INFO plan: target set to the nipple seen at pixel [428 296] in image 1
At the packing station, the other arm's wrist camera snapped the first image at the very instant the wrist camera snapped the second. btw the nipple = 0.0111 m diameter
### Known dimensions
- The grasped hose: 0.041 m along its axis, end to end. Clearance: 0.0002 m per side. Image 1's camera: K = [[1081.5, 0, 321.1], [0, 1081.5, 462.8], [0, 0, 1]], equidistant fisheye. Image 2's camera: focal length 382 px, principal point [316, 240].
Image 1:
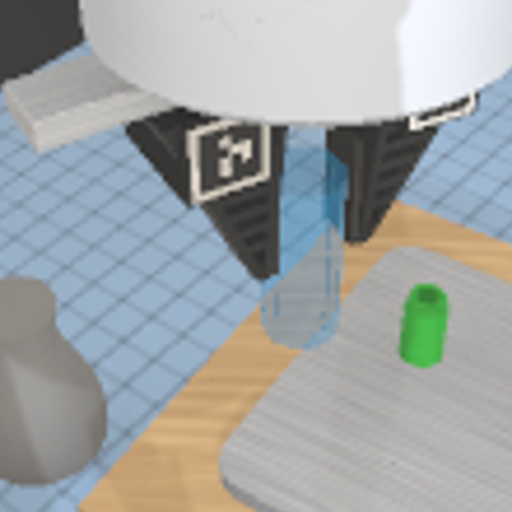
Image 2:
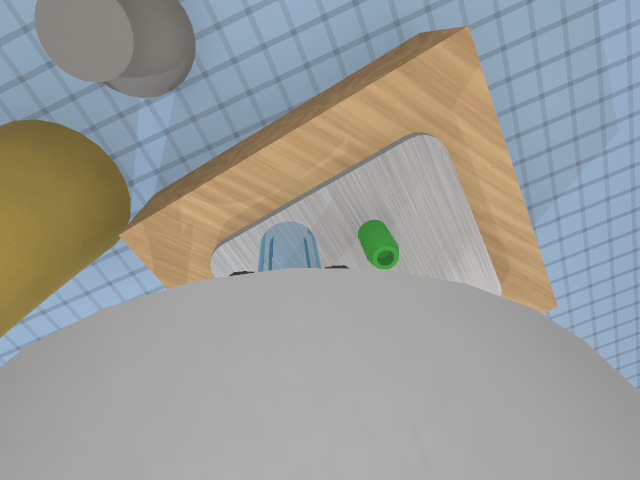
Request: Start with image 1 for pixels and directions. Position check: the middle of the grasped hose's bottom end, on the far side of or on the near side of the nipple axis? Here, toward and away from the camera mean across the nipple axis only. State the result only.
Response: near side
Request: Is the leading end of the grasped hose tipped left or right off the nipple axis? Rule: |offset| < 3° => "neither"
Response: neither
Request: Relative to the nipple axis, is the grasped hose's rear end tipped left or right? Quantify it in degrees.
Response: 0.0°
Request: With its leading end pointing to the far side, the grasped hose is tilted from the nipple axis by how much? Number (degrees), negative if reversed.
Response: 0.0
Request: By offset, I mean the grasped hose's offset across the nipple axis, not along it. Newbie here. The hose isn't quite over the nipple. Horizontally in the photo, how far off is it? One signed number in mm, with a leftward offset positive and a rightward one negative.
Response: +28.2 mm
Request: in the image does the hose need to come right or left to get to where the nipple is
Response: right
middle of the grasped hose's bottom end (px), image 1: [299, 322]
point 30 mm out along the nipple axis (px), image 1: [442, 193]
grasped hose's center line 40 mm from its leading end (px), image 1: [302, 177]
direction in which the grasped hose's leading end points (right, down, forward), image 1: [-0.03, 0.61, 0.79]
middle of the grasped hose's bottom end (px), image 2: [288, 247]
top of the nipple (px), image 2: [385, 258]
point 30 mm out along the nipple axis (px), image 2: [416, 316]
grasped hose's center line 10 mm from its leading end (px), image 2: [289, 263]
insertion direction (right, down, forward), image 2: [-0.09, -0.44, 0.89]
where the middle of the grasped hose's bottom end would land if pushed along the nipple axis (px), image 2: [288, 245]
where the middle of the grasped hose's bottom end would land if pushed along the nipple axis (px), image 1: [299, 325]
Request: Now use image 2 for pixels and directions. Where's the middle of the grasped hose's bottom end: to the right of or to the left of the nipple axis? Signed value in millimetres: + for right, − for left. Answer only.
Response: -27.6
